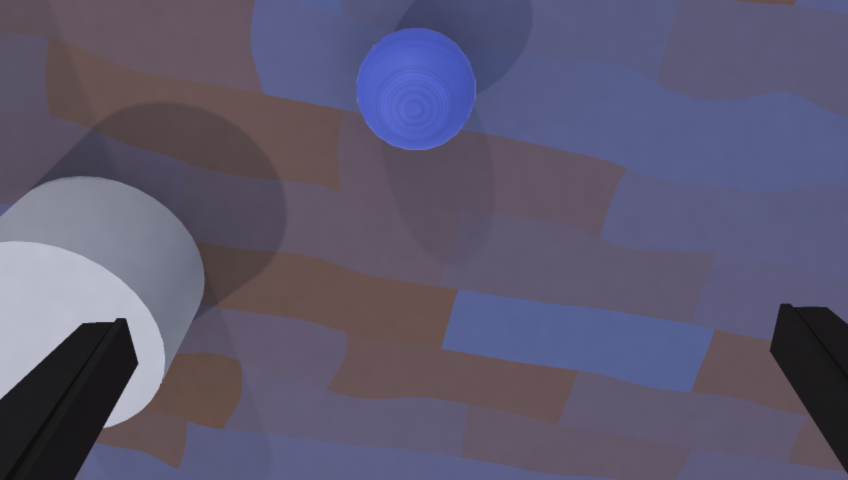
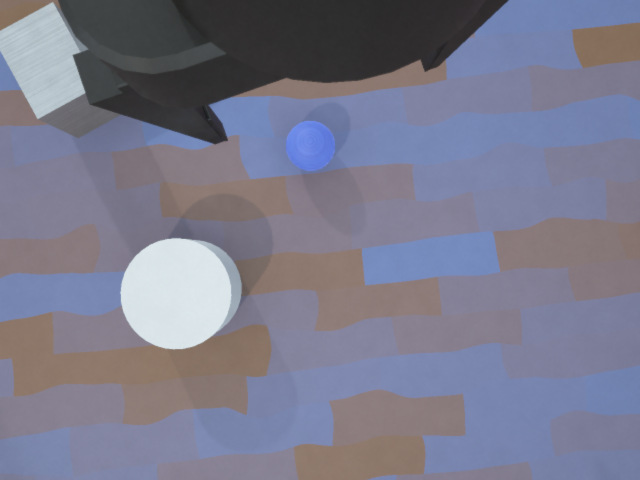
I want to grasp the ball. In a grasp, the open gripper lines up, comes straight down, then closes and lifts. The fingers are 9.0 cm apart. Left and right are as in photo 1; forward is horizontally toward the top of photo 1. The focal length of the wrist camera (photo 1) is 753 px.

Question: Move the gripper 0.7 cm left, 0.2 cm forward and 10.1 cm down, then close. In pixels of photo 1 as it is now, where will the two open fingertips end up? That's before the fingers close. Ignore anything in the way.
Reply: [241, 98] and [591, 87]

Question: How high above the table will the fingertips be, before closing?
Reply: 1.8 cm

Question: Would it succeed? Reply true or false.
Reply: true
